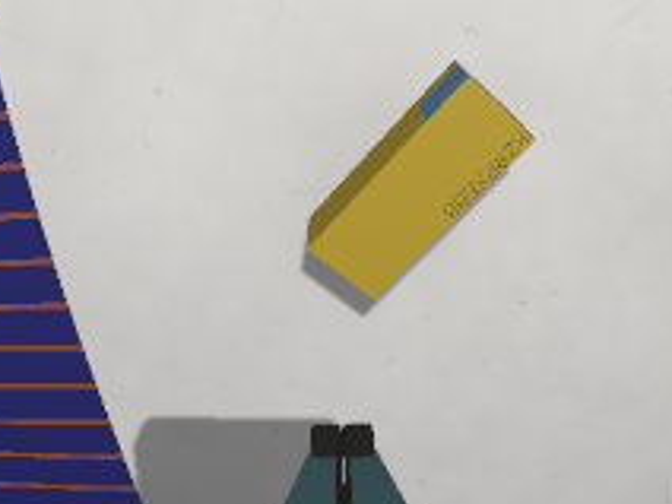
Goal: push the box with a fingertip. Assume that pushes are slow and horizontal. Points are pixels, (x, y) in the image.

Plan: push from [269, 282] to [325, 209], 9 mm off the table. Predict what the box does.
It slides, and turns clockwise by about 10° (seen from above).

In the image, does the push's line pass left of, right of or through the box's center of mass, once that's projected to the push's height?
Left of it

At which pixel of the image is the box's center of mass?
[415, 180]

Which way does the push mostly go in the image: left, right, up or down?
up
